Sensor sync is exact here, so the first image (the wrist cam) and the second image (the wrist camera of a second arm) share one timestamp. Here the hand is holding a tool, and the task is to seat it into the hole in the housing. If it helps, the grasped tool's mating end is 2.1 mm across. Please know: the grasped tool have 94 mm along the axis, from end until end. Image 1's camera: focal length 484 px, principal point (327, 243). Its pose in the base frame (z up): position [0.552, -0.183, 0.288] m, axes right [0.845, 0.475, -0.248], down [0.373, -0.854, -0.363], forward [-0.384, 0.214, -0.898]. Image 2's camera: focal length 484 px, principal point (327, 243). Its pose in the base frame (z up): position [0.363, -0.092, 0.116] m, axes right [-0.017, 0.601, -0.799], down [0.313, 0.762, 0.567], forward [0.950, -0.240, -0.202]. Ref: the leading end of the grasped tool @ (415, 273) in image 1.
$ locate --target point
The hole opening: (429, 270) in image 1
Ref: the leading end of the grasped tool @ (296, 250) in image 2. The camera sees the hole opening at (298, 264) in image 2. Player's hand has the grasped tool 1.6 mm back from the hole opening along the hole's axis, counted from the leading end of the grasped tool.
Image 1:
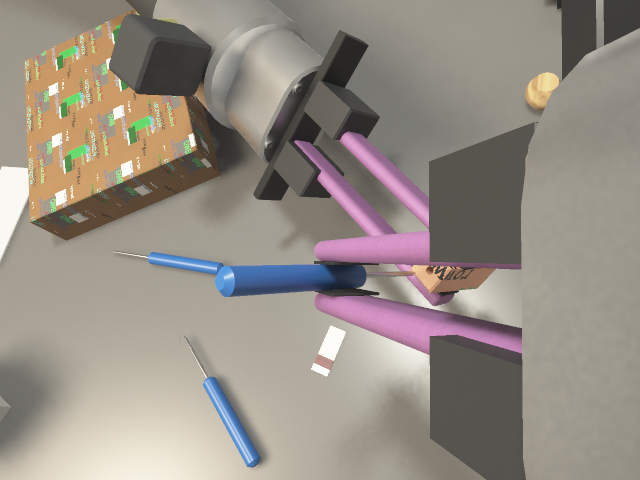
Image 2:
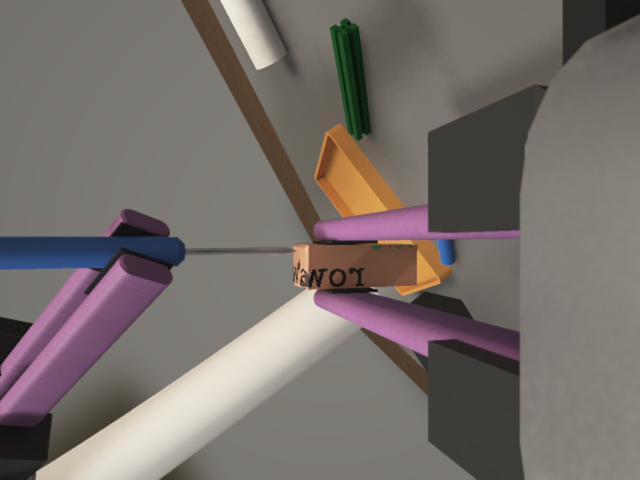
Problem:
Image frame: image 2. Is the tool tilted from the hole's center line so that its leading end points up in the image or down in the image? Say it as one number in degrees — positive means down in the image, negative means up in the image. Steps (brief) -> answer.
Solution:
Leading end at (296, 250)
50 mm back along its center line: (128, 252)
If it were straight, that would be at (128, 252)
The difference has a component of 0.1 px up in the image
At about 3.53 px/mm, that's 0.1 / 3.53 = 0.0 mm
Its tail end leans asin(0.0 / 50) = 0° that way
=> 0
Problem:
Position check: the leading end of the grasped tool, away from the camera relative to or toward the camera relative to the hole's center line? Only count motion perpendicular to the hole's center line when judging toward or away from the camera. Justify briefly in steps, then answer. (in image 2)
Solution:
Image 2: leading end at (296, 250), hole at (298, 264)
Image 1: leading end at (415, 273), hole at (429, 270)
Let g be the gap along the axis, d the offset away from image 2's camera, and s the offset downward in image 2
s ≈ -4.3 mm
In image 2 it looks 0.5 mm out along the axis: 0.95 g + 0.31 d = 0.5
In image 1 it looks 5.4 mm out along the axis: 0.54 g - 0.6 d - 0.59 s = 5.4
Solving: g = 1.6 mm, d = -3.3 mm
=> toward
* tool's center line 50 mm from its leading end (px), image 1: (331, 276)
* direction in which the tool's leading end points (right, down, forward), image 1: [0.70, 0.02, 0.71]
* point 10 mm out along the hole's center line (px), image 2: (268, 264)
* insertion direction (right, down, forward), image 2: [0.93, 0.00, 0.37]
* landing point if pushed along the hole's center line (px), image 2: (301, 250)
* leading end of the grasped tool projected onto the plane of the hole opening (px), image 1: (418, 273)
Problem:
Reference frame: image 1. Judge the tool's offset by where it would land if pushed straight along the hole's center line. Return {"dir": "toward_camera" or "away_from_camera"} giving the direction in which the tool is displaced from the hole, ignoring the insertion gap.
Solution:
{"dir": "away_from_camera"}
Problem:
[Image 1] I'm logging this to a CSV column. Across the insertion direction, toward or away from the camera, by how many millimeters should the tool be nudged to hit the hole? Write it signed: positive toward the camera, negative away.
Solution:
5.5
